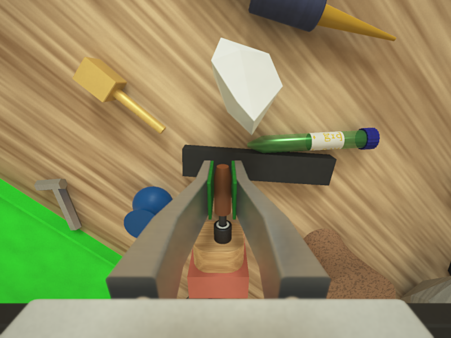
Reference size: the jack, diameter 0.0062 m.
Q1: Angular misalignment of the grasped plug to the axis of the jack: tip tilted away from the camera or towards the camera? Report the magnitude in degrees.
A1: 0°
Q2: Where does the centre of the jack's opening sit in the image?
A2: [222, 224]
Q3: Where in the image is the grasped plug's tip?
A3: [222, 224]
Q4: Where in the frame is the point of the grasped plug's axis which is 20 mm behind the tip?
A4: [222, 199]
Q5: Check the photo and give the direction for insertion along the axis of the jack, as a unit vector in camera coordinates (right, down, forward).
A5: [0.00, 0.92, 0.39]
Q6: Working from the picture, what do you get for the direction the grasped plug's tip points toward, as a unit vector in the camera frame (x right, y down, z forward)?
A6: [-0.01, 0.92, 0.39]
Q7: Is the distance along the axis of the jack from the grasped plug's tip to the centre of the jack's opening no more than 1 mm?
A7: Yes
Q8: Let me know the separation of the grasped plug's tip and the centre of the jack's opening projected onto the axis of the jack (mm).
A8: 0
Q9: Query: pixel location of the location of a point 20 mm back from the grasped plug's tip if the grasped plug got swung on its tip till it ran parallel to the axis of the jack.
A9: [222, 199]
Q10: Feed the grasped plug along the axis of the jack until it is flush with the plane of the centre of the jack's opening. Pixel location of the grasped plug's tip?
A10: [222, 224]
